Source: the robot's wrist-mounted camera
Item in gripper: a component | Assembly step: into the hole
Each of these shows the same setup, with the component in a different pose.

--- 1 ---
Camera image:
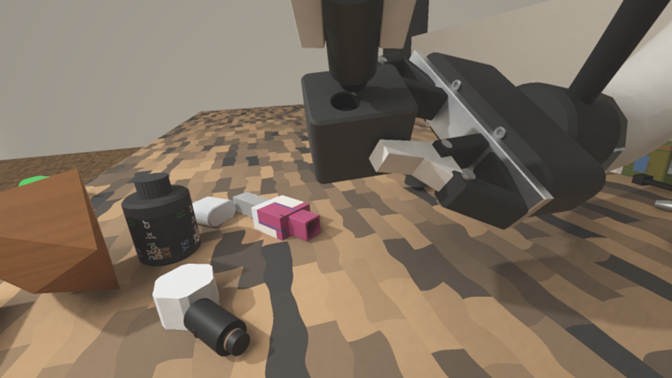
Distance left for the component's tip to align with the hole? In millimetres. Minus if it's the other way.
2.4
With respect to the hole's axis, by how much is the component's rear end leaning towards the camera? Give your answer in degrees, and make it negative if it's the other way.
13.4
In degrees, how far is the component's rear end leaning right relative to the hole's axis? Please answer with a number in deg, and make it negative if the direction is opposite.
-2.1
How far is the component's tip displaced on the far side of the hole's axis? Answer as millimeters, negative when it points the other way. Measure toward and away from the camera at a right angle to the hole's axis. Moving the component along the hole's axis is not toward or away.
5.8
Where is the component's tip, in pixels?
(353, 81)
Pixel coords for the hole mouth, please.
(345, 100)
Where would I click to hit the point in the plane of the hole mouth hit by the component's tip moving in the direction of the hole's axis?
(353, 90)
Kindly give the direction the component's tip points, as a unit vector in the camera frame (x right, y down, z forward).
[0.06, 0.42, 0.91]
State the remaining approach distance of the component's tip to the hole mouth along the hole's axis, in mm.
3.6 mm

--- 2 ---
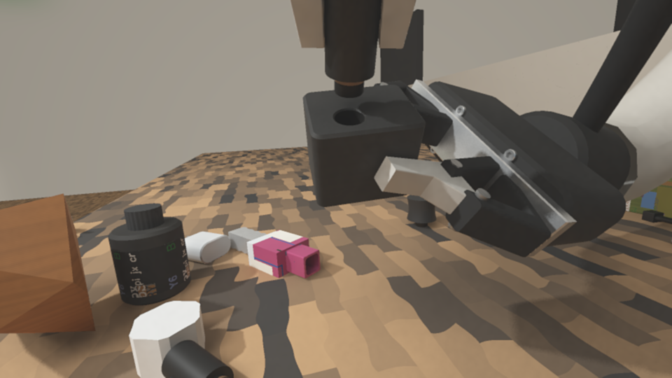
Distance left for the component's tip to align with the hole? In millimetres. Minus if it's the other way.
-0.4
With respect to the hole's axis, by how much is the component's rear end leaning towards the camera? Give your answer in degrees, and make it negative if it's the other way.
-0.7
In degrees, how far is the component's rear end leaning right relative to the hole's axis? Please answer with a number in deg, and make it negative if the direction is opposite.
1.5
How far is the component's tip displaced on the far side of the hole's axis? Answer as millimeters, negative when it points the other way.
7.1
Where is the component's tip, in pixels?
(348, 91)
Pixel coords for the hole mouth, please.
(349, 116)
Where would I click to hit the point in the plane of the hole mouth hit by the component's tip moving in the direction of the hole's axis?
(348, 105)
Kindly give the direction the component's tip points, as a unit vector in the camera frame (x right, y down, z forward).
[-0.02, 0.73, 0.68]
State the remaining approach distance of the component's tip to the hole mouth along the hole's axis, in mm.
5.2 mm

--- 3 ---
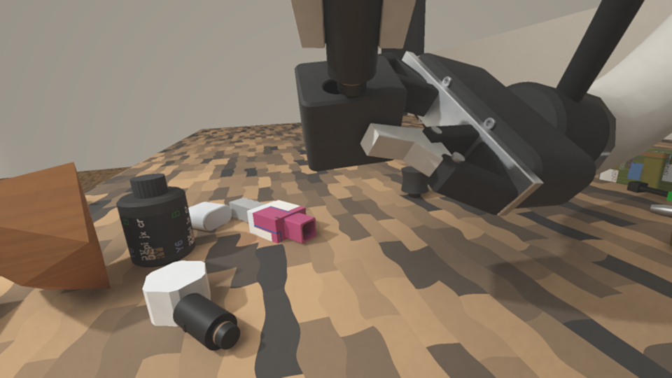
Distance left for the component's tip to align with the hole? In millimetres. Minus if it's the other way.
5.0
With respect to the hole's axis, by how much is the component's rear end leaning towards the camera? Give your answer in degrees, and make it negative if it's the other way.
3.7
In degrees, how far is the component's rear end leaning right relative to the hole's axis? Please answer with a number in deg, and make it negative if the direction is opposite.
-0.8
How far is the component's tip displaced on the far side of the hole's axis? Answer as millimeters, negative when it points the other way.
-4.8
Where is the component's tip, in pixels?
(351, 88)
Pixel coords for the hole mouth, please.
(337, 85)
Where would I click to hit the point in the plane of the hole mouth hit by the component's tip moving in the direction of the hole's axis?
(351, 93)
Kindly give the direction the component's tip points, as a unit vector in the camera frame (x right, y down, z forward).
[0.03, 0.62, 0.78]
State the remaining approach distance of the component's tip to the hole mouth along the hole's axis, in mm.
1.8 mm

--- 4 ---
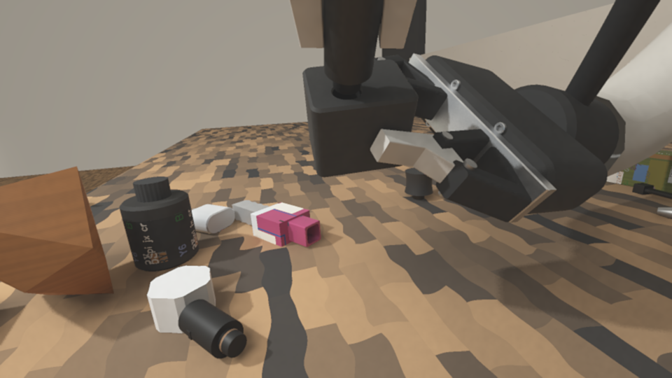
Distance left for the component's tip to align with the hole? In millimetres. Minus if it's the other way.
0.0
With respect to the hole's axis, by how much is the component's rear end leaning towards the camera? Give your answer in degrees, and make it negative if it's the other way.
9.3
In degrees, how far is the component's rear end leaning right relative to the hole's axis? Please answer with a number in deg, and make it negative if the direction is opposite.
3.1
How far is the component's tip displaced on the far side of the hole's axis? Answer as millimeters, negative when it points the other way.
0.0
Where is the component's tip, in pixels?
(347, 85)
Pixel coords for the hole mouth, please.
(346, 91)
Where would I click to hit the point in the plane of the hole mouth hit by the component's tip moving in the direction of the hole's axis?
(346, 91)
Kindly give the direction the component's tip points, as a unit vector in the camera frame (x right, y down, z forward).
[-0.04, 0.54, 0.84]
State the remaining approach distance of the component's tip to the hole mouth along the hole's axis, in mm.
2.0 mm

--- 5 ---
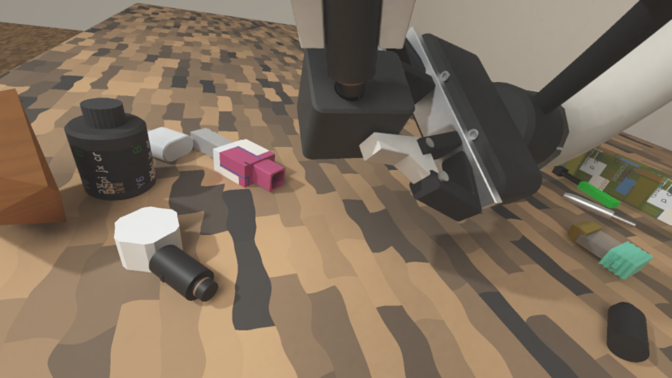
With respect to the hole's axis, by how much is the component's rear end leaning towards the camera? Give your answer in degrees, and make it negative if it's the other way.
-12.7
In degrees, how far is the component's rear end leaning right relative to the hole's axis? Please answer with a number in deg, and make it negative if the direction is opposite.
-16.4
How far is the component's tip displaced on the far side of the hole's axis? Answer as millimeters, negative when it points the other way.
-2.1
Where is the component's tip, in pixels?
(350, 89)
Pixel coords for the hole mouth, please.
(349, 88)
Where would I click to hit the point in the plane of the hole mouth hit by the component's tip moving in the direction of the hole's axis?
(349, 93)
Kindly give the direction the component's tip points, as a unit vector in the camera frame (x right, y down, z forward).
[0.01, 0.67, 0.74]
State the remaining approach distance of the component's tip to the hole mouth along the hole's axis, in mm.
1.8 mm

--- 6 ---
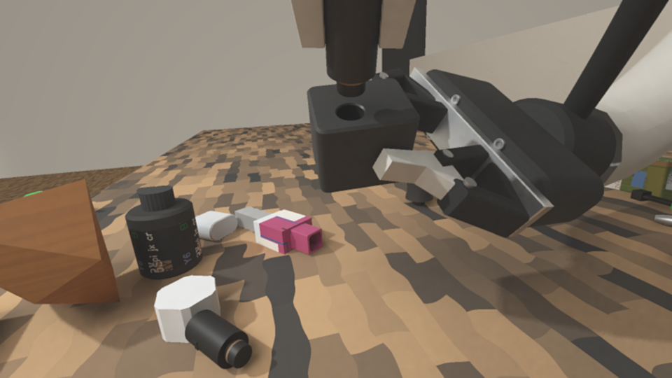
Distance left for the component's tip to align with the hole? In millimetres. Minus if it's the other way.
0.0
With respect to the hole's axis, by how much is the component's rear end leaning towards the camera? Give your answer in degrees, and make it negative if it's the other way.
0.0
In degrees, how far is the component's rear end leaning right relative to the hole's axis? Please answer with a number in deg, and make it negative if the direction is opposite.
0.0
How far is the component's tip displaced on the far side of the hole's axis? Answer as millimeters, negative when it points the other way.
0.0
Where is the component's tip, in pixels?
(350, 89)
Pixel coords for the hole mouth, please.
(350, 111)
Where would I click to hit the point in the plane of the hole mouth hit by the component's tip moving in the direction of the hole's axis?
(350, 111)
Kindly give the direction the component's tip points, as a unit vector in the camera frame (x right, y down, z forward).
[0.01, 0.67, 0.74]
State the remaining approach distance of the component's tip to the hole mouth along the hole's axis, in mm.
8.6 mm

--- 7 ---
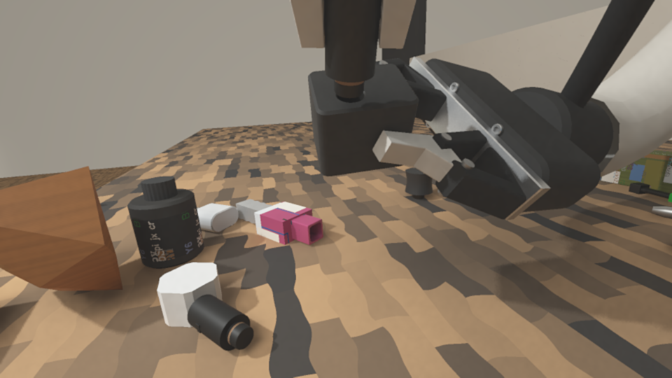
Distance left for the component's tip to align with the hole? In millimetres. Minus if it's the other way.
-0.6
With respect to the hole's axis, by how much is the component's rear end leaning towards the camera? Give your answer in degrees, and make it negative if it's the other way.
-5.7
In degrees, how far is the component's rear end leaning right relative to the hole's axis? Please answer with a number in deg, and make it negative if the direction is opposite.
1.5
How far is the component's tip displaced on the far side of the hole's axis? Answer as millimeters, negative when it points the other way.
-8.0
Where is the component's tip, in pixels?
(349, 91)
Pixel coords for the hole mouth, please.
(350, 94)
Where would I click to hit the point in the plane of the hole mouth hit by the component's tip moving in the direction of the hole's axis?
(348, 106)
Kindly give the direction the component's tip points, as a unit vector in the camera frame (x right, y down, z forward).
[-0.02, 0.74, 0.68]
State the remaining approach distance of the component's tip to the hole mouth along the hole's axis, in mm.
5.8 mm

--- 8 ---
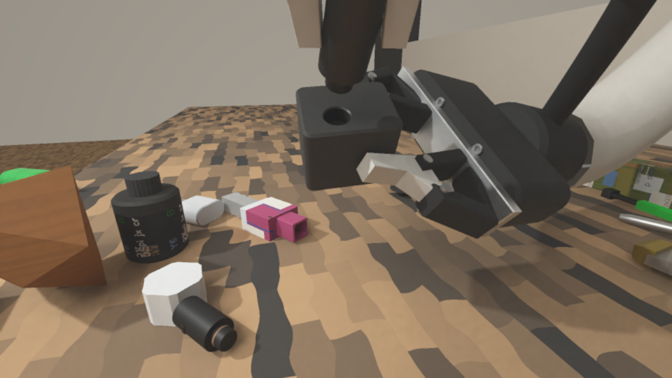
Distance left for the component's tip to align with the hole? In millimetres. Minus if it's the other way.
0.1
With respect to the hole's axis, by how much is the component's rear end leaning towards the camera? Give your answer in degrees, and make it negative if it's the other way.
7.6
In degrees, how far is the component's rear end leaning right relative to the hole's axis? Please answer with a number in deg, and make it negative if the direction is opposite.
7.1
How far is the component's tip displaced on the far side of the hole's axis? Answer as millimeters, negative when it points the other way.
1.4
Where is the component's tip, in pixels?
(338, 84)
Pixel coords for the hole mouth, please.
(337, 115)
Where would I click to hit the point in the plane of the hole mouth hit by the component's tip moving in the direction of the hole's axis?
(337, 113)
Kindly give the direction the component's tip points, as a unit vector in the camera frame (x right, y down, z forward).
[-0.16, 0.50, 0.85]
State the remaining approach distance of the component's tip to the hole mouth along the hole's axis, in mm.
12.3 mm
